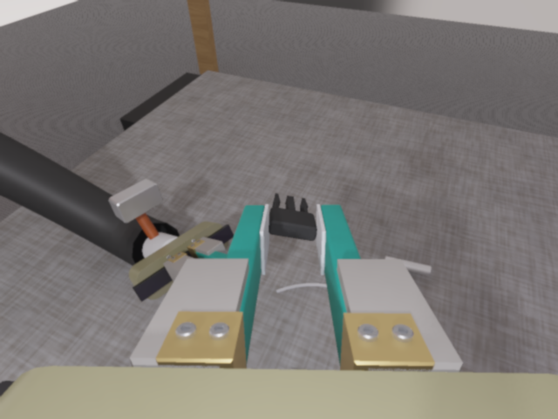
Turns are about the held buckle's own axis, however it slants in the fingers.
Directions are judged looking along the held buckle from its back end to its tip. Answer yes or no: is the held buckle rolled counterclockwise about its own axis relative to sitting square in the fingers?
No
